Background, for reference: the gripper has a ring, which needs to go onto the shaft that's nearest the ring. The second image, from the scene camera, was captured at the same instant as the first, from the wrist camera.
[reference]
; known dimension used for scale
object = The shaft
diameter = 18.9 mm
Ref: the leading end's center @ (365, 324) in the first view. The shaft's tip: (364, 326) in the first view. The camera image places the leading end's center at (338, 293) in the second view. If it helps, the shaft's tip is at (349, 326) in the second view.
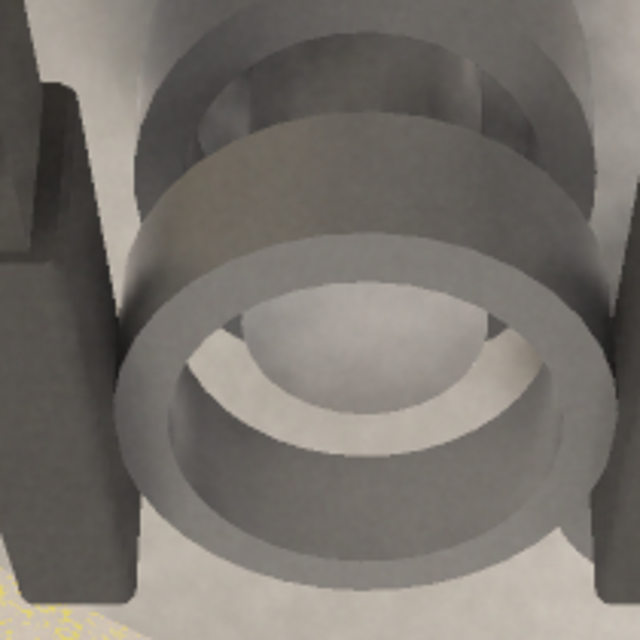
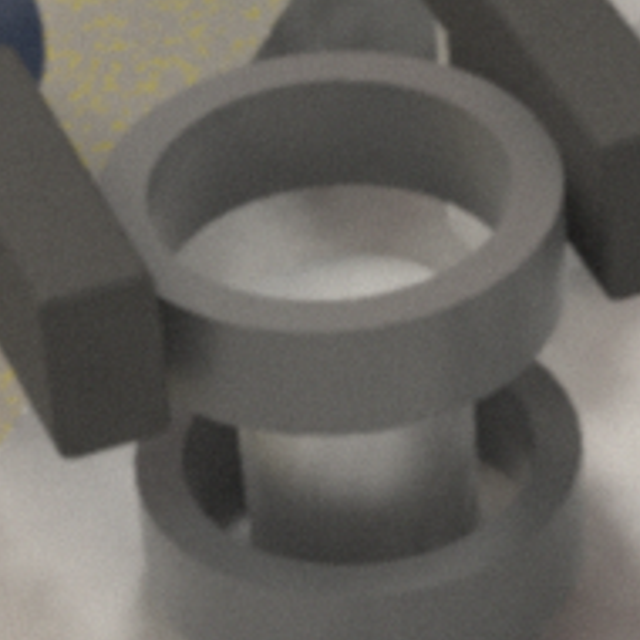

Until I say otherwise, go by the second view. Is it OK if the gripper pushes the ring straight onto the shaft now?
Yes. It's lined up and straight, so push it straight on.
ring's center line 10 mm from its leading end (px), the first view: (365, 431)
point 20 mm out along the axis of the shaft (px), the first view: (364, 543)
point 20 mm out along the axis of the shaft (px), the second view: (332, 121)
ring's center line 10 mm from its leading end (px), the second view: (330, 192)
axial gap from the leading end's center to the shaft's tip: 0.0018 m
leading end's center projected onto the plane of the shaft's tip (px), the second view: (339, 311)
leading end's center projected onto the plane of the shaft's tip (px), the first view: (365, 304)
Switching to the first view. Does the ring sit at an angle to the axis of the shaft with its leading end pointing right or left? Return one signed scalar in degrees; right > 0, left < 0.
0
